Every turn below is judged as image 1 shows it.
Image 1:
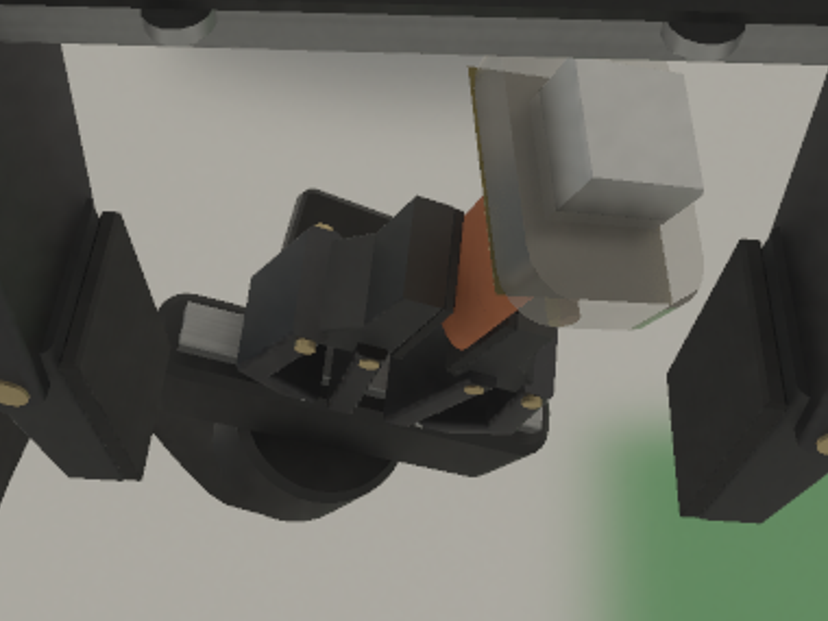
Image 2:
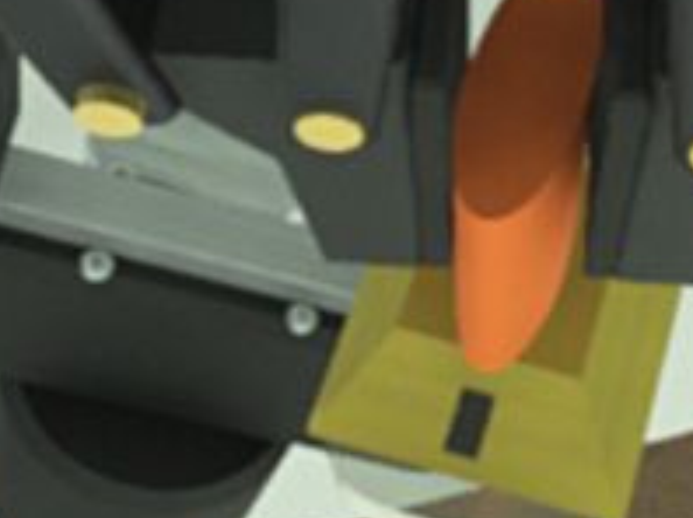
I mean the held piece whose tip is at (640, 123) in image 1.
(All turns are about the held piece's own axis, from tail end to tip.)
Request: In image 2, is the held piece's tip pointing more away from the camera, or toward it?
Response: away
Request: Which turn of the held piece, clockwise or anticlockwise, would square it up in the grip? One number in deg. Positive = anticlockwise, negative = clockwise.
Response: -12
